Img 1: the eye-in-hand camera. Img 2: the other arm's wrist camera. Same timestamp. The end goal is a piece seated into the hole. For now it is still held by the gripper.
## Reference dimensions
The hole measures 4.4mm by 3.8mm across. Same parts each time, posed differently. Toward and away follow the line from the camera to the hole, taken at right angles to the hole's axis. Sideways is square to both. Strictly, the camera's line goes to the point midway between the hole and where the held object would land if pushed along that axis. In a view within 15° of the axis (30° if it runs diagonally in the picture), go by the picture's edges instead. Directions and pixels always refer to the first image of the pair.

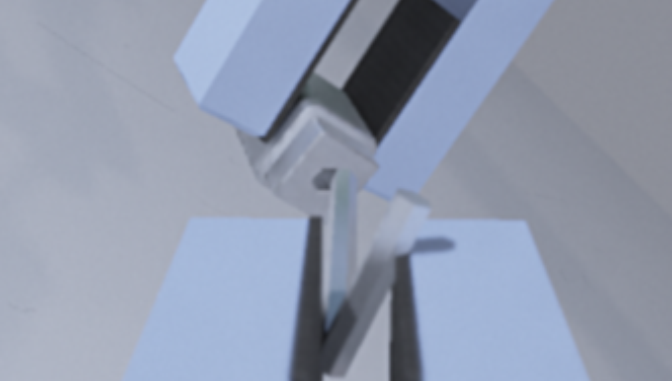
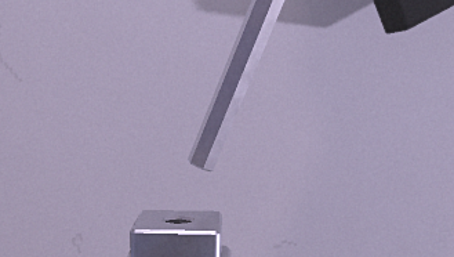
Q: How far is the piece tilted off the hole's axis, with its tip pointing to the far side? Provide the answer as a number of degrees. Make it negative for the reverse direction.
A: +19.2
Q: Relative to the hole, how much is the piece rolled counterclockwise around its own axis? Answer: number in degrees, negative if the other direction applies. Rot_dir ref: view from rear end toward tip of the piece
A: +15.1
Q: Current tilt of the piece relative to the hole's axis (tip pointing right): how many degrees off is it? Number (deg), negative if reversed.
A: +10.4
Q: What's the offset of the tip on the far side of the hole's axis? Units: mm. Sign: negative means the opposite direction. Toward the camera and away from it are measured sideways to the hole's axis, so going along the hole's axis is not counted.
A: -5
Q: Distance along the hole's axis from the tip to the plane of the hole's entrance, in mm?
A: 8 mm

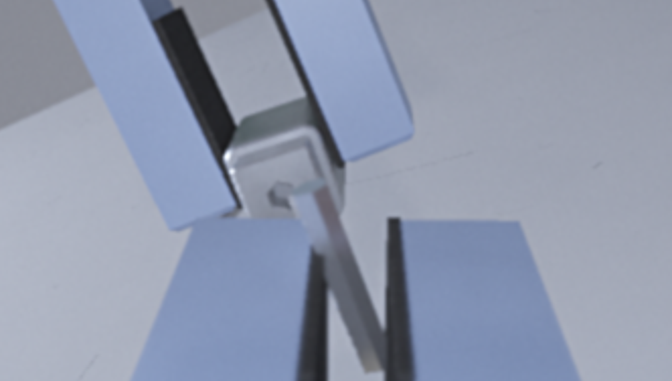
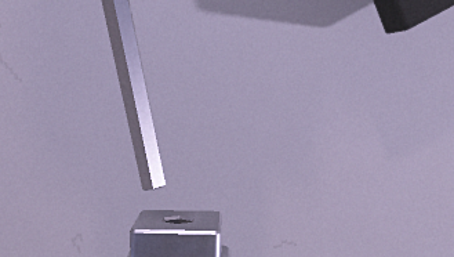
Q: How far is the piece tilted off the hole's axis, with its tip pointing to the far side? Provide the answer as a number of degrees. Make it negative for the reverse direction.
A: +5.8
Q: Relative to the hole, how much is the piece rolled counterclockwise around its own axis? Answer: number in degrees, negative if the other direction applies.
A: +1.1
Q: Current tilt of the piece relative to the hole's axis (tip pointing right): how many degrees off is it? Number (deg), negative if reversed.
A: -10.2
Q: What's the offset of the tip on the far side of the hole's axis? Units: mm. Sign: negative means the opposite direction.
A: -2
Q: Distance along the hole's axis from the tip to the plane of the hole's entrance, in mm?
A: 5 mm

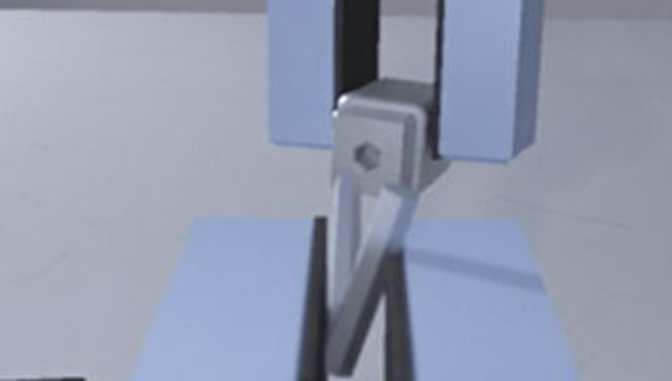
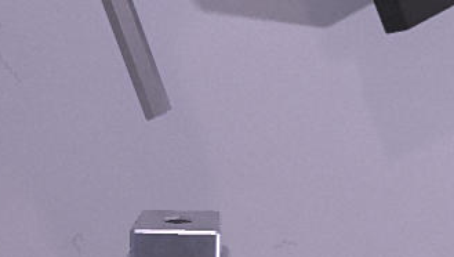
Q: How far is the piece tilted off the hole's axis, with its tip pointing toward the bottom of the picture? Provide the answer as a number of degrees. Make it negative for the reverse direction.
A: -3.5
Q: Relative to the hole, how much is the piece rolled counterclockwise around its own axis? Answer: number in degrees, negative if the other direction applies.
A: -15.3
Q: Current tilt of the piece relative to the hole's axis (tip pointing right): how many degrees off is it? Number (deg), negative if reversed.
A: -21.1
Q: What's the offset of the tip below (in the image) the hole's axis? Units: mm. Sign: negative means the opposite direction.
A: 0
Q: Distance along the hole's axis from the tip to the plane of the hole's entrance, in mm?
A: 14 mm

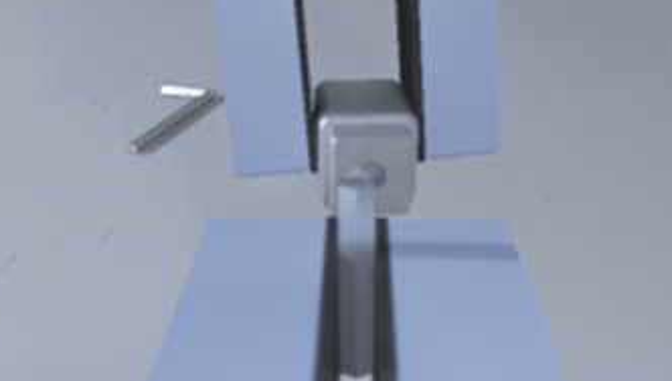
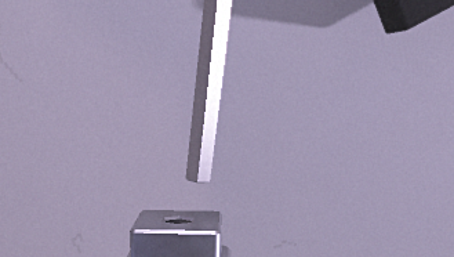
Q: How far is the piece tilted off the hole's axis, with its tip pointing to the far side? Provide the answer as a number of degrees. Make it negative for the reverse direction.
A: +4.7
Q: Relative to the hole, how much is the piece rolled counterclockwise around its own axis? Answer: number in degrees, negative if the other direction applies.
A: +0.5
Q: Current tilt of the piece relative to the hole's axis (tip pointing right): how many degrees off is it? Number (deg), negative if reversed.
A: +4.5
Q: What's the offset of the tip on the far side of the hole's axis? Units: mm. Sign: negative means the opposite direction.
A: -3
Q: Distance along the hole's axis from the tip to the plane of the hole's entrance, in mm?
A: 6 mm
